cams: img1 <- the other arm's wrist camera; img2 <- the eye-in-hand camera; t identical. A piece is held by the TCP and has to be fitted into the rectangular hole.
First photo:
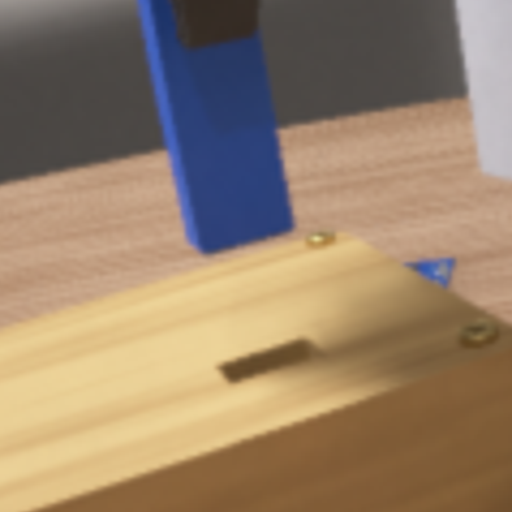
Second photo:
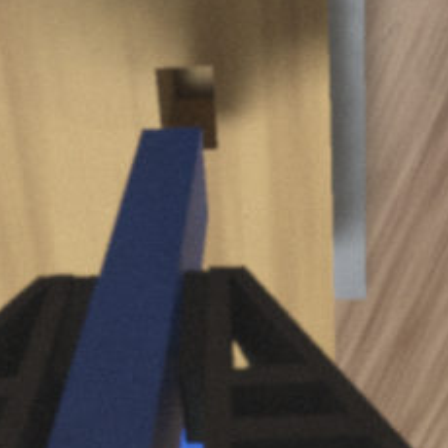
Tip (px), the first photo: (242, 240)
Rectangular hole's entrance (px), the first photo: (269, 359)
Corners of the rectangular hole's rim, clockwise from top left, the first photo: (214, 365), (305, 336), (326, 354), (230, 385)
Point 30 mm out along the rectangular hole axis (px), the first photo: (222, 141)
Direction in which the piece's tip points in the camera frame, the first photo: [0.13, 0.92, 0.37]
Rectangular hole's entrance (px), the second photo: (187, 109)
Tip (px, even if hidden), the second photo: (176, 169)
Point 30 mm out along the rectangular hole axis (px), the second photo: (163, 226)
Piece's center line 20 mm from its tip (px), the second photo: (157, 264)
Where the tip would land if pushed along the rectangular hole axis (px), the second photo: (188, 110)
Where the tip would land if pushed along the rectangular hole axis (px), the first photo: (268, 360)
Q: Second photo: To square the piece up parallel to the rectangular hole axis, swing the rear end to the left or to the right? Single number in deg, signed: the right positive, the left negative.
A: 0
